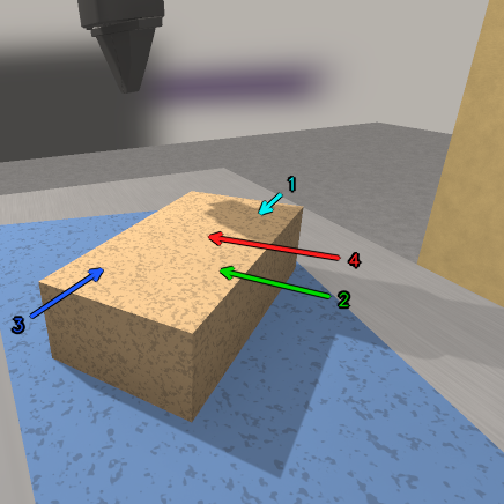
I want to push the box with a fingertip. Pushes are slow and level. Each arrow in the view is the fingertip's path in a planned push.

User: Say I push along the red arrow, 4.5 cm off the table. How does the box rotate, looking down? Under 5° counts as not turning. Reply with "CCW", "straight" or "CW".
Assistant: CCW

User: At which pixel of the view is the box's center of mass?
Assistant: (191, 273)

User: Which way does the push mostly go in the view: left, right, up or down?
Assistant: left
